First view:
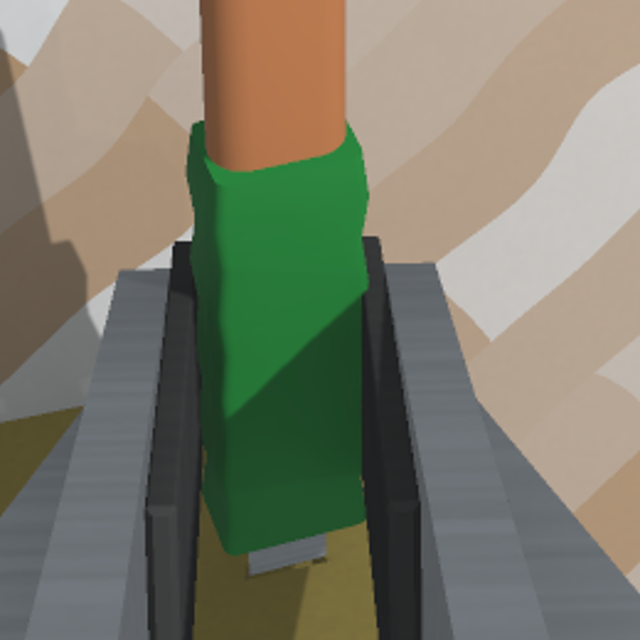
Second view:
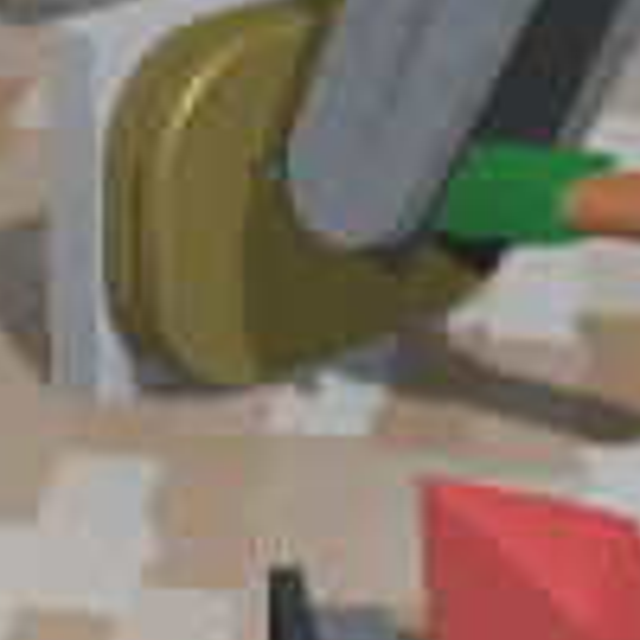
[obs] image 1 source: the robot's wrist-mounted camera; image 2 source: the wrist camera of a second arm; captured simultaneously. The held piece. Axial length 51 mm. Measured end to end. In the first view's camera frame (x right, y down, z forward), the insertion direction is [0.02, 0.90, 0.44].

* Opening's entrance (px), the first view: (284, 560)
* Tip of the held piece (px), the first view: (284, 558)
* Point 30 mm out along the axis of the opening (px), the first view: (274, 115)
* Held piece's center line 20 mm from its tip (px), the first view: (279, 307)
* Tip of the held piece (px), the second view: (274, 167)
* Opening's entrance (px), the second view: (272, 167)
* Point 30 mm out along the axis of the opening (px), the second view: (556, 263)
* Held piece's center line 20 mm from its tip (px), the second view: (466, 188)
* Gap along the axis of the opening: 0.3 mm
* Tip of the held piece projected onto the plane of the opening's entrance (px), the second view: (272, 166)
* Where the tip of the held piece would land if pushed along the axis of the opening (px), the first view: (285, 562)

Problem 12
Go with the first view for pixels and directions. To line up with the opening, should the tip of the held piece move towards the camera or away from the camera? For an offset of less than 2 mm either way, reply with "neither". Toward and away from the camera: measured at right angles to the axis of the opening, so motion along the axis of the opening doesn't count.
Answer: neither

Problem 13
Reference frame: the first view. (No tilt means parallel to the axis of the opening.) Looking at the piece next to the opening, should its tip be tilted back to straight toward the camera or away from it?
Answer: Its tip should be tilted back toward the camera.

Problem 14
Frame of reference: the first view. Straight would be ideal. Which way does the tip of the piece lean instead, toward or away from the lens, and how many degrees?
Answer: Away from the lens, 9°

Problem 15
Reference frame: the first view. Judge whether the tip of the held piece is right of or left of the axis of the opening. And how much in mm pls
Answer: 0.1 mm right
